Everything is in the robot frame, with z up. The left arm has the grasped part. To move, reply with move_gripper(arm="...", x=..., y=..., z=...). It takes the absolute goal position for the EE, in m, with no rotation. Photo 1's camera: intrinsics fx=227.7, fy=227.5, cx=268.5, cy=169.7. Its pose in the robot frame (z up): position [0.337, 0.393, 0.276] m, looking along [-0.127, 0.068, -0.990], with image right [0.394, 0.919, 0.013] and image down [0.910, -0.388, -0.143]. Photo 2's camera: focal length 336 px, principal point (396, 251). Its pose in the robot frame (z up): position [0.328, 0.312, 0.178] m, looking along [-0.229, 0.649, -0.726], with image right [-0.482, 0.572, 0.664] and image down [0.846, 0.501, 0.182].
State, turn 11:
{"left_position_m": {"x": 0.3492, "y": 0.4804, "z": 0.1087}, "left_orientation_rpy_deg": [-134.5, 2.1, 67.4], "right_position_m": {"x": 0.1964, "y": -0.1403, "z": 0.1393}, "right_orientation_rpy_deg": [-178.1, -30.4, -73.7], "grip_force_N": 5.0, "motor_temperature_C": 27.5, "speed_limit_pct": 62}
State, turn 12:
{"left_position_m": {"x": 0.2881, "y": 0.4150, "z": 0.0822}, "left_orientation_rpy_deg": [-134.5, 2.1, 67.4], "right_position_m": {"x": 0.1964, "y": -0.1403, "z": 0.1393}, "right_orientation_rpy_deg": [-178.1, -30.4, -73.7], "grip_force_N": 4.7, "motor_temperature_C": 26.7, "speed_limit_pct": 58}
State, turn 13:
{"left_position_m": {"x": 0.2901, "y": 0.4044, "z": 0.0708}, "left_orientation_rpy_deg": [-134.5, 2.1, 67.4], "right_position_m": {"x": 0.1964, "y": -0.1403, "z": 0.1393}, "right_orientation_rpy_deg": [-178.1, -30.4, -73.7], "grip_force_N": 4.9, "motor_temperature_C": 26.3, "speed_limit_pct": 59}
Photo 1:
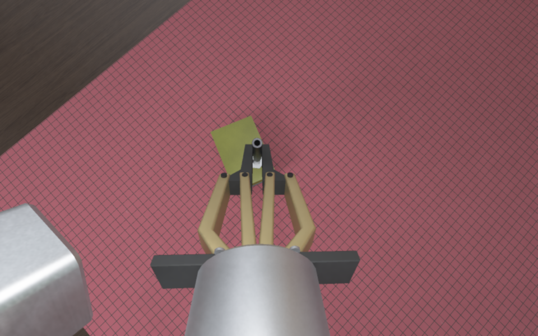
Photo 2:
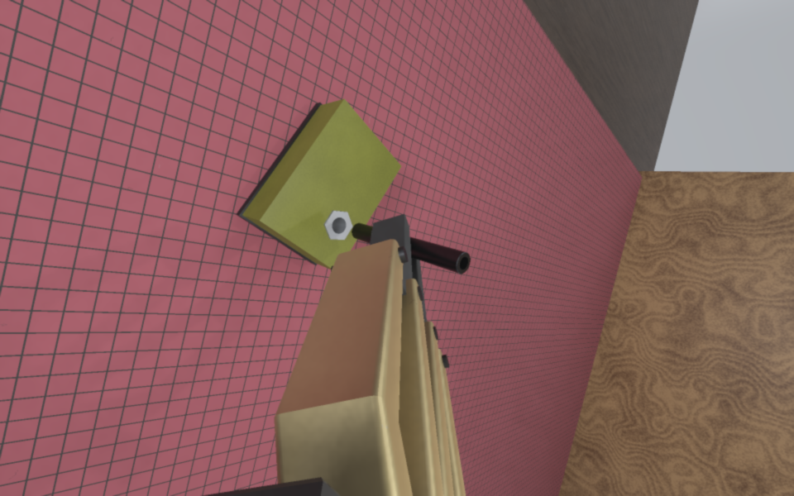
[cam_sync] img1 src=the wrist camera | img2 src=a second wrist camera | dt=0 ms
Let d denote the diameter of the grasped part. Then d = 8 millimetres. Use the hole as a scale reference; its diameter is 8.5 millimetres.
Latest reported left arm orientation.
[-134.5, 2.1, 67.4]

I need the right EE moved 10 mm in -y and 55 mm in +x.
move_gripper(arm="right", x=0.2514, y=-0.1503, z=0.1393)
